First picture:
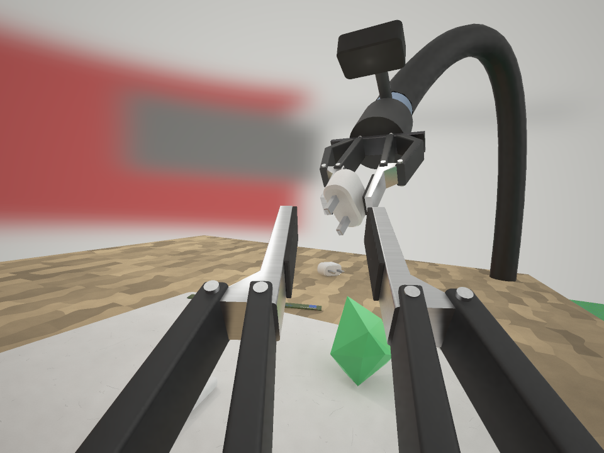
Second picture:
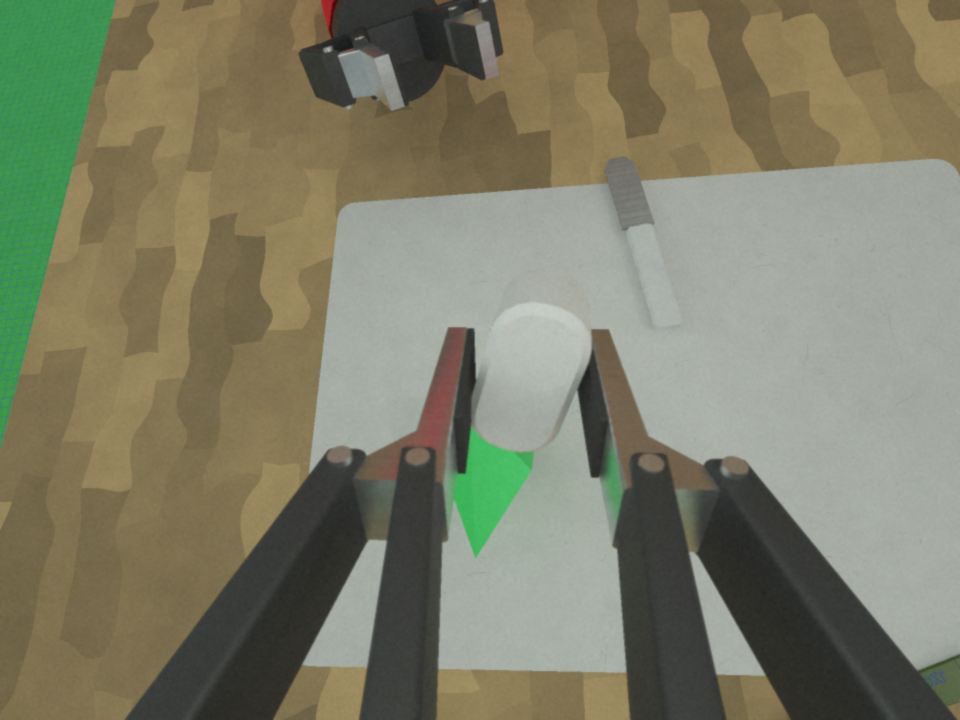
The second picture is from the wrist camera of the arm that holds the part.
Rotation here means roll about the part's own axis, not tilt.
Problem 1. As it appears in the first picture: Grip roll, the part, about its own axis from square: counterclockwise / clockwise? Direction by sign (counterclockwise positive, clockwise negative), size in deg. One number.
14
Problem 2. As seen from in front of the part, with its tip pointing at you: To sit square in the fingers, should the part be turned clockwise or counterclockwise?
Clockwise
